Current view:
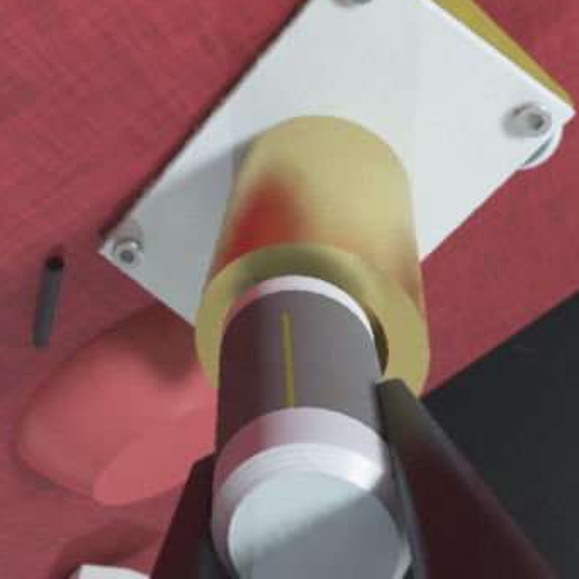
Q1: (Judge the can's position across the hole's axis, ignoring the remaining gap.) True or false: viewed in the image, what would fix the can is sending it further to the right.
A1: True
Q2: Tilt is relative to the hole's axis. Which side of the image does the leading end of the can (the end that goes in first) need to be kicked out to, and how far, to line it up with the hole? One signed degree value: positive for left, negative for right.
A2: -6.2°
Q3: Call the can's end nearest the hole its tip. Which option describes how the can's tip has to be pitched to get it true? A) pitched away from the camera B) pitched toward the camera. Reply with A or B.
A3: B
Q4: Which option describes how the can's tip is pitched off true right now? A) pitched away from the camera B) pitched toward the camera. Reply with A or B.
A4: A
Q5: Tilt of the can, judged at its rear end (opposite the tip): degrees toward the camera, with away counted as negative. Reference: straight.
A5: 3.9°
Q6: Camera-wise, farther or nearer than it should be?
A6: Nearer
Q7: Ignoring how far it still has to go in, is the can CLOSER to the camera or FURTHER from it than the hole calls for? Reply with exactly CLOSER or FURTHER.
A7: CLOSER
